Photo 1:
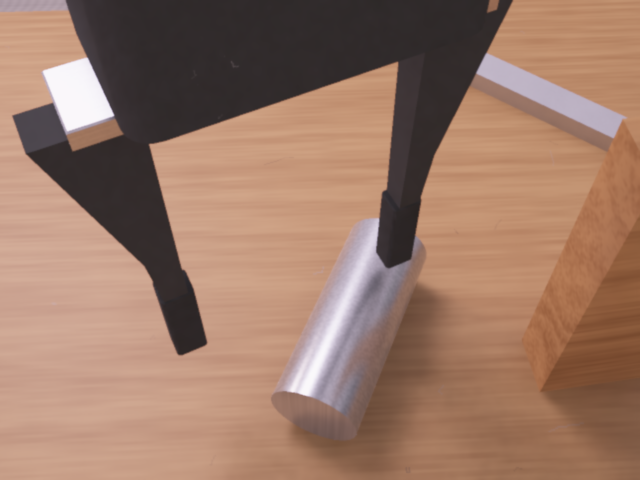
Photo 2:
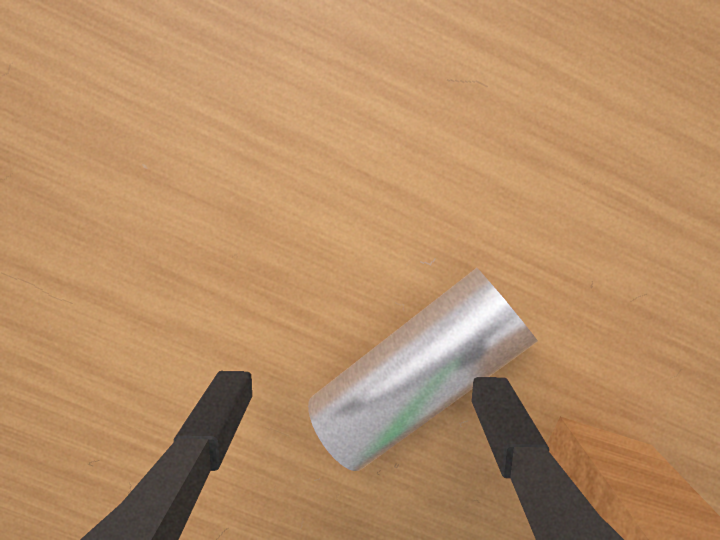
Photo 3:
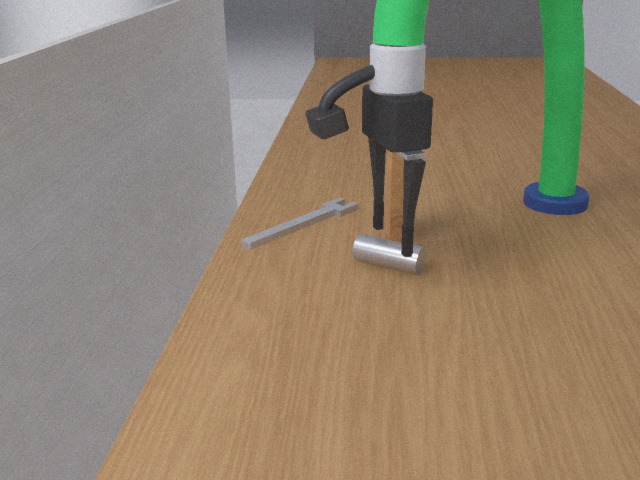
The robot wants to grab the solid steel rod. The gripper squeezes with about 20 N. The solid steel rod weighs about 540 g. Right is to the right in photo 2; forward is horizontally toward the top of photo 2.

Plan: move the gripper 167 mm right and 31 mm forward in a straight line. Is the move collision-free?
Yes.
